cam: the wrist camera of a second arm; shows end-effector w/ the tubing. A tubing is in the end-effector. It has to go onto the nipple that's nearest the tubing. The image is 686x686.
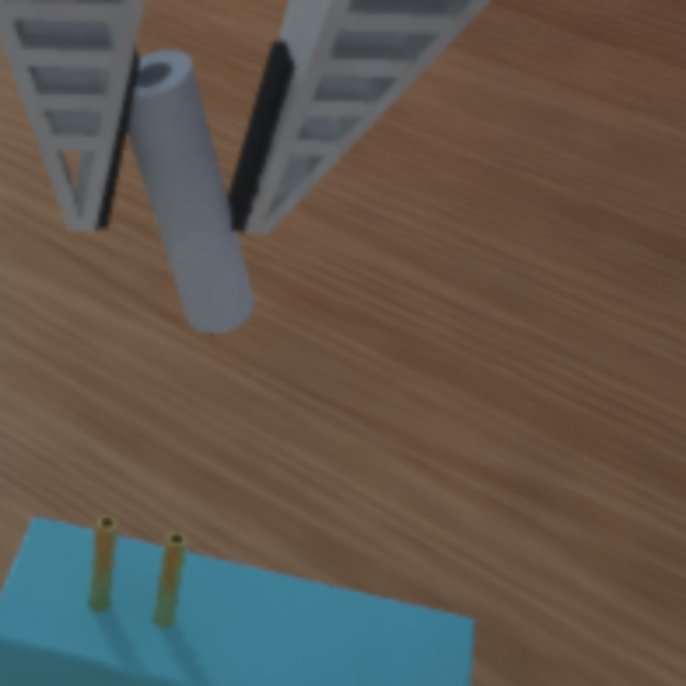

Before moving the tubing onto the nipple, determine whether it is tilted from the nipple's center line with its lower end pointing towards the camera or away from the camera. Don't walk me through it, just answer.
Away
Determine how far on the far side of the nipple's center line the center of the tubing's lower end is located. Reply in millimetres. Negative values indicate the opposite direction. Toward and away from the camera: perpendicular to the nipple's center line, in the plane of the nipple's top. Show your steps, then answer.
Lower end at (221, 311), nipple at (176, 539)
Gap along the axis ≈ 45.4 mm
Pushed straight on, it lands at (183, 534)
Its miss has a component of 6.1 px away from the camera
Scale that way ≈ 4.42 px/mm
Offset = 6.1 / 4.42 = 1.4 mm
=> 1.4
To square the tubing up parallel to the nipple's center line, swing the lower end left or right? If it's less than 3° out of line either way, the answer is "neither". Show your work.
Lower end at (221, 311)
30 mm back along its center line: (165, 122)
If it were straight, that would be at (256, 102)
The difference has a component of 85.9 px left
At about 8.52 px/mm, that's 85.9 / 8.52 = 10.1 mm
Its top leans asin(10.1 / 30) = 20° that way, so its lower end points right
=> Left
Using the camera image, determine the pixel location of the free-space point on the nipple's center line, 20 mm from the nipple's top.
(190, 451)
